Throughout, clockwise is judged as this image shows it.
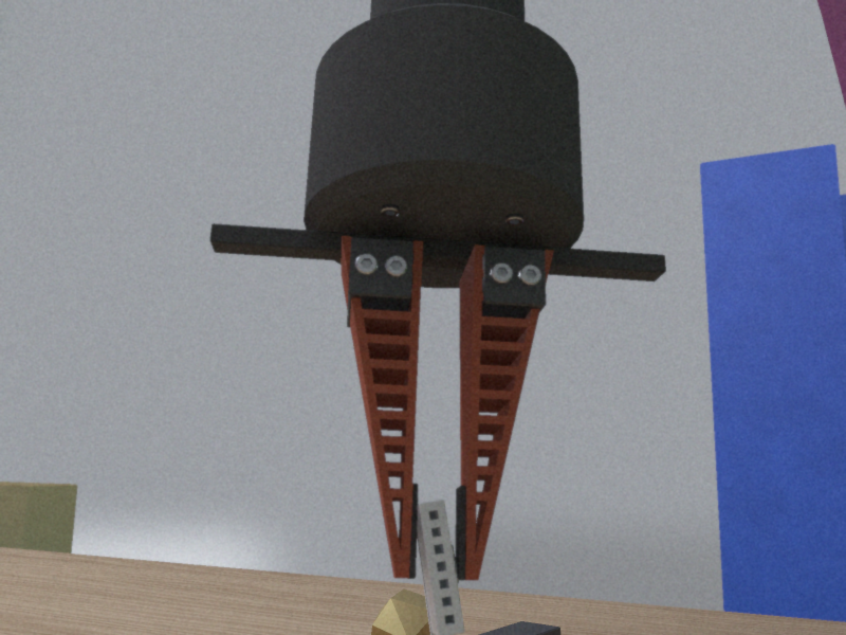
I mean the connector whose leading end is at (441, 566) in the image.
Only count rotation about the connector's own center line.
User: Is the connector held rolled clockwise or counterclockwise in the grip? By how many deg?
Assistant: counterclockwise, 10 degrees
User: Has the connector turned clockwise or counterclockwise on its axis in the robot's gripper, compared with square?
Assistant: counterclockwise
